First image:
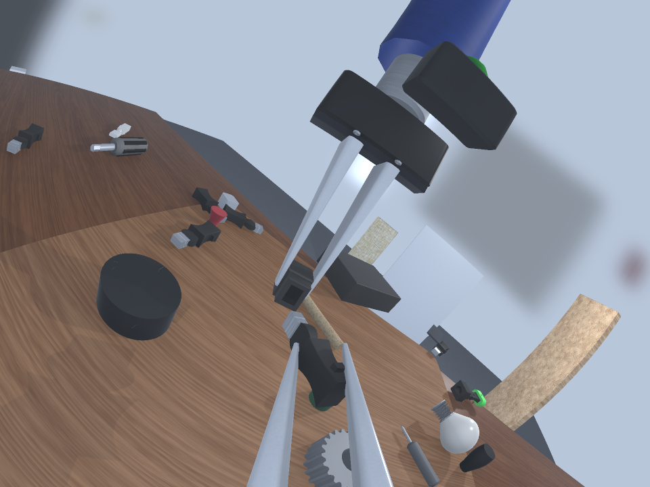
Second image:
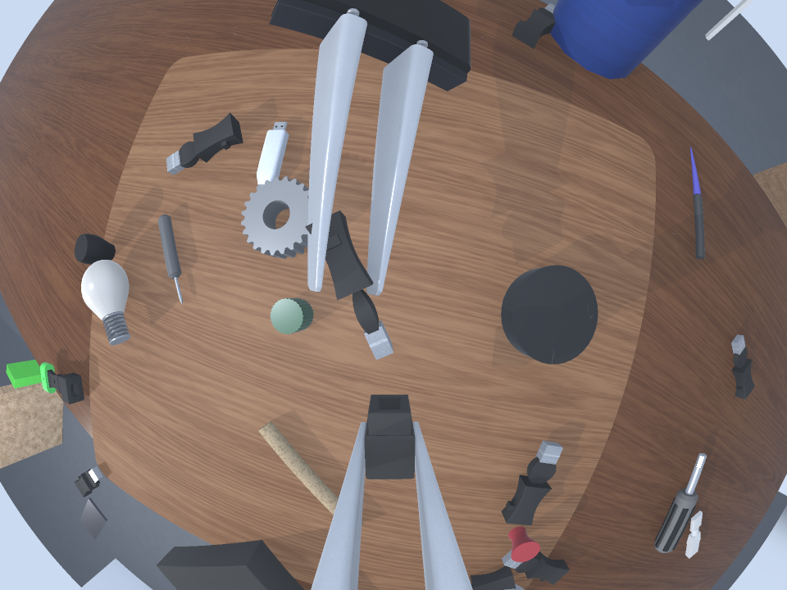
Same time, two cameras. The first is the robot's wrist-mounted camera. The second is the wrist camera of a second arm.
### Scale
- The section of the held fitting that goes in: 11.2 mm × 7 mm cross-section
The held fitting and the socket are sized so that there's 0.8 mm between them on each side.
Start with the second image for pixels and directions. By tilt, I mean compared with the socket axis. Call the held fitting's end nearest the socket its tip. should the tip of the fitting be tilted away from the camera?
no
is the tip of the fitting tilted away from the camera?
yes
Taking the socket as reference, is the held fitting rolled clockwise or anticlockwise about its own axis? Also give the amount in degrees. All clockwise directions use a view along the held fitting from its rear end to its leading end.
0 degrees
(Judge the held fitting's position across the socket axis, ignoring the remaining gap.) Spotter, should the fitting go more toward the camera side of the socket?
Yes
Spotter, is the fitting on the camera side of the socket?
No
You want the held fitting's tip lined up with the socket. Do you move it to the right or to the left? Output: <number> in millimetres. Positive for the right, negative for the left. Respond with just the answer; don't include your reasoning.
2
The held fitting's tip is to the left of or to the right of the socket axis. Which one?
left
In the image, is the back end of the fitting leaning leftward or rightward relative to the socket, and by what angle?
Leftward, 23°
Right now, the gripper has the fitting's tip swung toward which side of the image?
Right
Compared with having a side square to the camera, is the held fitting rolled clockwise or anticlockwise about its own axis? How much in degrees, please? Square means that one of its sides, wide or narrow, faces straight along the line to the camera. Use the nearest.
6 degrees clockwise
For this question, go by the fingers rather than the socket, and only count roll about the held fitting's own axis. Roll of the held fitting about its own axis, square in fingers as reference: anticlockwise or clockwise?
clockwise
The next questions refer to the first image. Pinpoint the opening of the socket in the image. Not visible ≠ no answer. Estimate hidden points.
(292, 295)
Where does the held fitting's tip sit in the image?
(291, 318)
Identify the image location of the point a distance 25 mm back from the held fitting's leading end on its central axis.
(309, 350)
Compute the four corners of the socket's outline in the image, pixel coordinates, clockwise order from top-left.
(291, 284), (303, 291), (293, 306), (281, 300)
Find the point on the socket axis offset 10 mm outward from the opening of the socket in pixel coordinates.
(292, 304)
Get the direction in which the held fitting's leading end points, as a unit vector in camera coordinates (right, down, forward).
[-0.45, -0.43, 0.78]
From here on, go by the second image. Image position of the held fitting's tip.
(384, 352)
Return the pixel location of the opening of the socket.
(389, 402)
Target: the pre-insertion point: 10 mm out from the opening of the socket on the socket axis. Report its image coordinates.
(389, 378)
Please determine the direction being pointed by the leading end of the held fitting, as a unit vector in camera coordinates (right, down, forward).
[0.40, 0.91, 0.11]
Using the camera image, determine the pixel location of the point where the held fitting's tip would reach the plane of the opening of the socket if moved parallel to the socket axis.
(385, 399)
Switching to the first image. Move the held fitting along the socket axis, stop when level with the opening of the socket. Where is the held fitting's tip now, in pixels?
(291, 301)
